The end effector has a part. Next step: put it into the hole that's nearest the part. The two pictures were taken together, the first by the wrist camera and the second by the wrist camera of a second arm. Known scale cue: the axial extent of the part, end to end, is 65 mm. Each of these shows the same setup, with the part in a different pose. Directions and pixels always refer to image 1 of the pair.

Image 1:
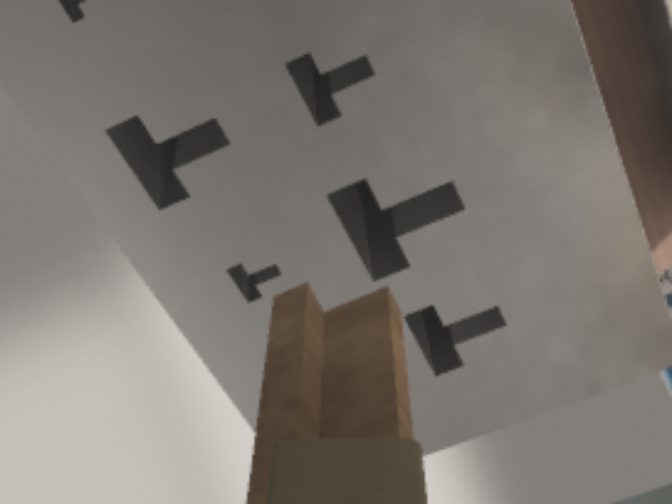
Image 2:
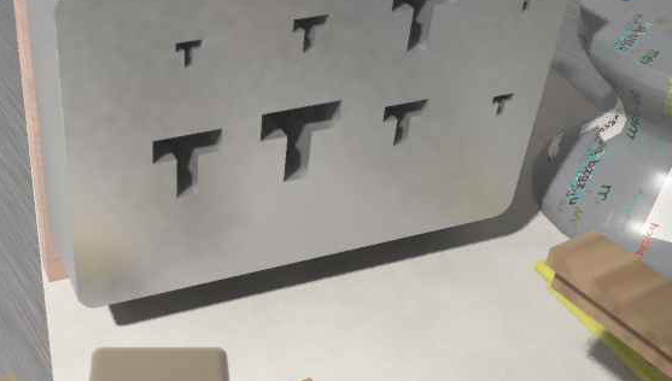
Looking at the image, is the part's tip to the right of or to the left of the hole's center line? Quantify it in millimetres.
left, 2.3 mm
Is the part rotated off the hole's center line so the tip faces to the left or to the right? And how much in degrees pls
right, 2.6°

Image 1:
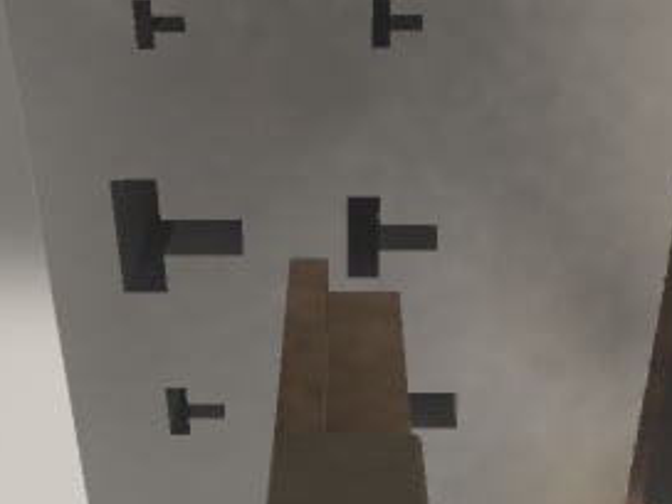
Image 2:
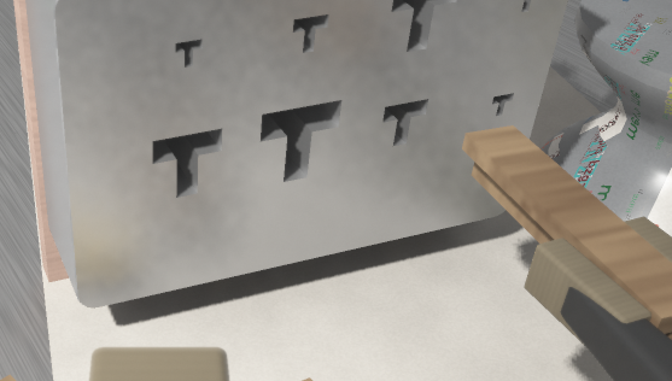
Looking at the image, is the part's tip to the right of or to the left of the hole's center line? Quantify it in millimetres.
left, 6.5 mm
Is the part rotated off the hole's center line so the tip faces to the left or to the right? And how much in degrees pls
right, 0.1°

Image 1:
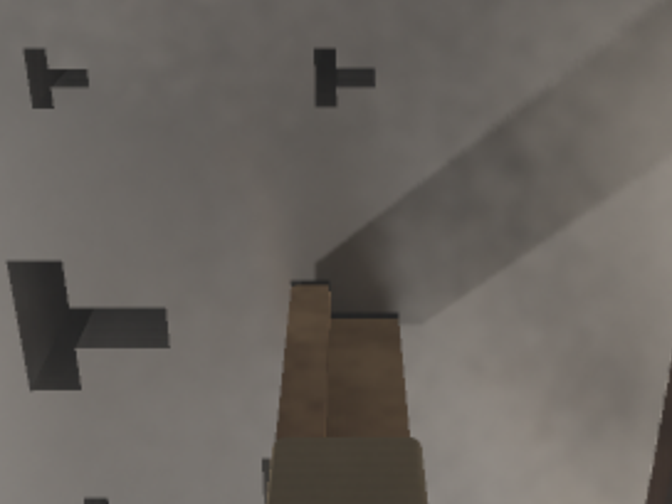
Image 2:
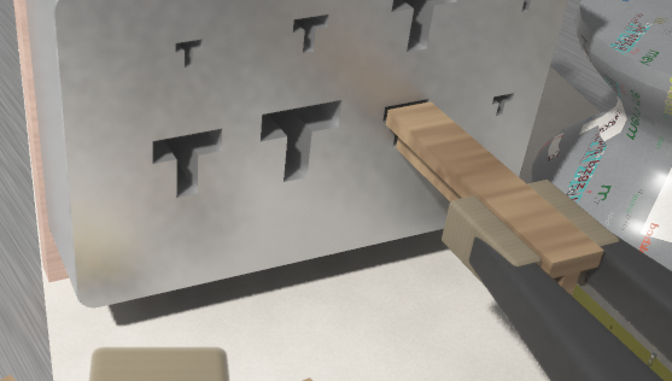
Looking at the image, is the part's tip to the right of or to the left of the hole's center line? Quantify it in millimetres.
0.0 mm
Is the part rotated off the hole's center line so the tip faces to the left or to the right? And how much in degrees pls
0.0°
